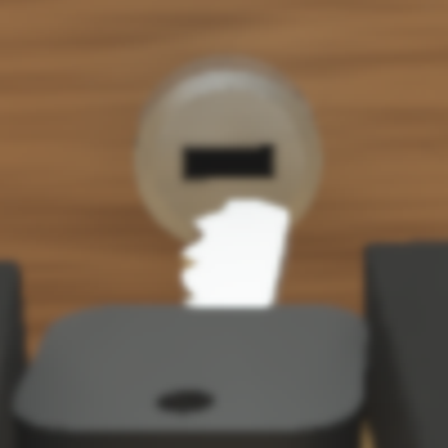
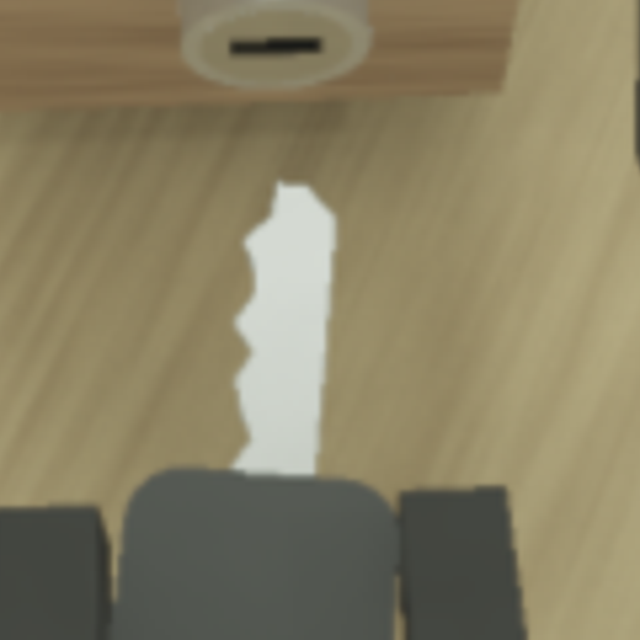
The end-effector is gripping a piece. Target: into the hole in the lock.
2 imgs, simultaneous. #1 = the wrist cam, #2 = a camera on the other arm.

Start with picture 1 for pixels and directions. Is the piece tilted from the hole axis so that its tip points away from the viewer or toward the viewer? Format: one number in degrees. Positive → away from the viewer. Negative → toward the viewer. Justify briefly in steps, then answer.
Tip at (243,217)
30 mm back along its center line: (209,344)
If it were straight, that would be at (260,346)
The difference has a component of 7.1 px toward the viewer
At about 12.77 px/mm, that's 7.1 / 12.77 = 0.6 mm
Its rear end leans asin(0.6 / 30) = 1° that way, so its tip points away from the viewer
Answer: 1
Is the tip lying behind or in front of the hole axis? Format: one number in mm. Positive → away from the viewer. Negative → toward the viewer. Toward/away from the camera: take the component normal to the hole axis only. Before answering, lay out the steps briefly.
Picture 1: tip at (243,217), hole at (228,162)
Picture 2: tip at (291,192), hole at (275,46)
Let g be the gap along the axis, d the offset away from picture 1's camera, and s the offset to the right in picture 1
s ≈ 0.8 mm
In picture 1 it looks 4.8 mm out along the axis: 0.29 g + 0.96 d - 0.01 s = 4.8
In picture 2 it looks 13.1 mm out along the axis: 0.88 g + 0.47 d - 0.04 s = 13.1
Solving: g = 14.6 mm, d = 0.6 mm
Answer: 0.6
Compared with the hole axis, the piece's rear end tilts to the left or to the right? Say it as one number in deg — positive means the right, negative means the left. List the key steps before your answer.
Tip at (243,217)
30 mm back along its center line: (209,344)
If it were straight, that would be at (260,346)
The difference has a component of 50.2 px to the left
At about 13.76 px/mm, that's 50.2 / 13.76 = 3.6 mm
Its rear end leans asin(3.6 / 30) = 7° that way, so its tip points to the right
Answer: -7
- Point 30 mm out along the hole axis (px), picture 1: (240,271)
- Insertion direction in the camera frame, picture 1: [-0.02, -0.38, 0.92]
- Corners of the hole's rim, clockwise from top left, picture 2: (228,39), (322,36), (322,53), (228,56)
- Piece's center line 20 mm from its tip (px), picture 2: (273,404)
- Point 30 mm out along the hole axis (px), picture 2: (289,354)
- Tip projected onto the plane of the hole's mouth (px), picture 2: (284,49)
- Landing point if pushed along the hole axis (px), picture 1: (237,168)
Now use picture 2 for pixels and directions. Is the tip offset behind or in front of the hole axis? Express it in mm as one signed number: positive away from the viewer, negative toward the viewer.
0.6
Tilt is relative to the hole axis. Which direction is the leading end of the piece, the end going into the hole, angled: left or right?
right
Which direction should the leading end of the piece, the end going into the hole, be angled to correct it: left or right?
left
